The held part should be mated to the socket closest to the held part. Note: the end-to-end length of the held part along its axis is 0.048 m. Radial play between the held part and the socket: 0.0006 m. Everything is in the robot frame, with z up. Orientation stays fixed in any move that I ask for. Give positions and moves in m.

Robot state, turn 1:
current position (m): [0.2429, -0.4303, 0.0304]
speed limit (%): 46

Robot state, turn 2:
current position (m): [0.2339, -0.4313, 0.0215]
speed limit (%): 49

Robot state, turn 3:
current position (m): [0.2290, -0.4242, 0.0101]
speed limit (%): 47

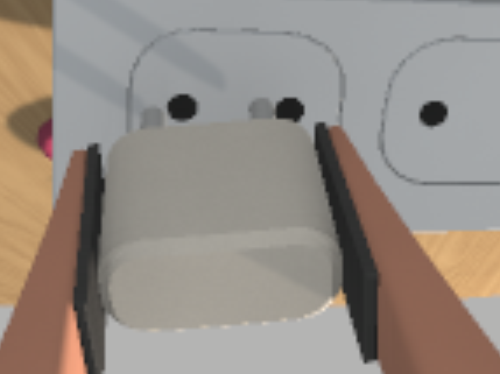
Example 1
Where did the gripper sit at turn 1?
[0.2429, -0.4303, 0.0304]

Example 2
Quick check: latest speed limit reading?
47%
